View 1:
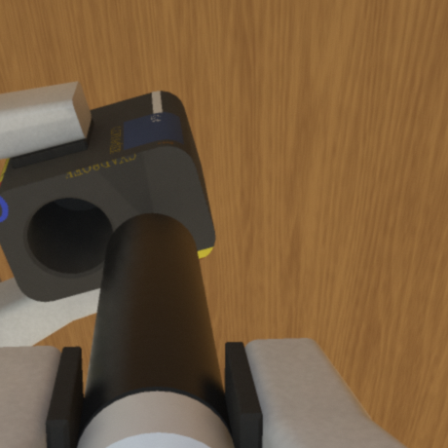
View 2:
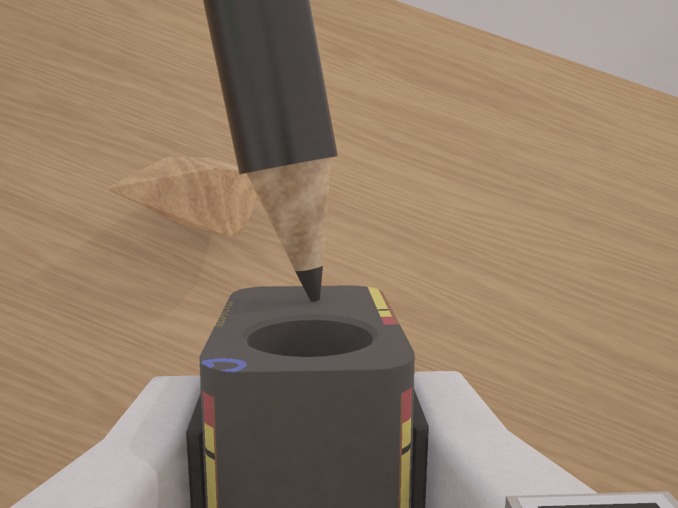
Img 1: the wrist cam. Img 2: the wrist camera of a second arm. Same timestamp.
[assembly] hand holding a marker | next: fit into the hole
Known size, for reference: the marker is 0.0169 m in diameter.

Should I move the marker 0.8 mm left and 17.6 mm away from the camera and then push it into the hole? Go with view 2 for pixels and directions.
Not yet. That move goes the wrong way. Tilt the marker's rear end 10° right, pivoting on its leading end. Shift the marker 0.8 mm left and 17.6 mm towards the camera. Then guide it straight in.
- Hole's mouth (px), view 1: [70, 238]
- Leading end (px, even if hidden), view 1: [151, 220]
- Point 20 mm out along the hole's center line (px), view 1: [63, 288]
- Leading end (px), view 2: [315, 300]
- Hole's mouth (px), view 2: [310, 333]
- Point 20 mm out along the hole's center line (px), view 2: [309, 196]
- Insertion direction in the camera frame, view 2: [0.00, 0.98, 0.18]
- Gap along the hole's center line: 0.3 mm
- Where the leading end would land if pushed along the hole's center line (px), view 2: [315, 302]
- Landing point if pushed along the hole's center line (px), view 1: [151, 219]
